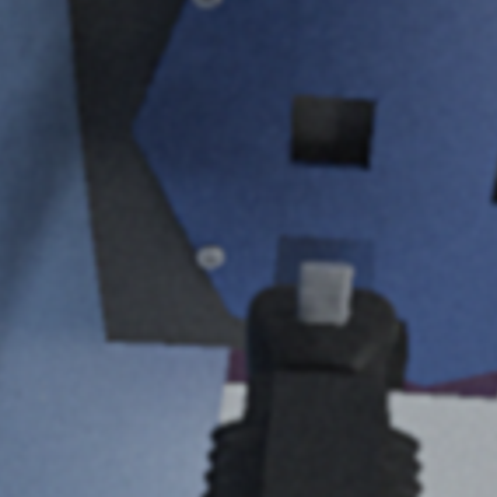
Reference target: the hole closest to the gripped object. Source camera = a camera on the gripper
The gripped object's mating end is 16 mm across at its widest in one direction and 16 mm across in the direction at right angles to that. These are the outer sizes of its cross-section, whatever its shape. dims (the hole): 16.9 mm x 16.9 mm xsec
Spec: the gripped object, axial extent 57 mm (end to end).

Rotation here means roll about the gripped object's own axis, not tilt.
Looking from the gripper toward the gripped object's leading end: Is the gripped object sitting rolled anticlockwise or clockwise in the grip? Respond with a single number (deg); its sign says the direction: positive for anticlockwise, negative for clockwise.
0
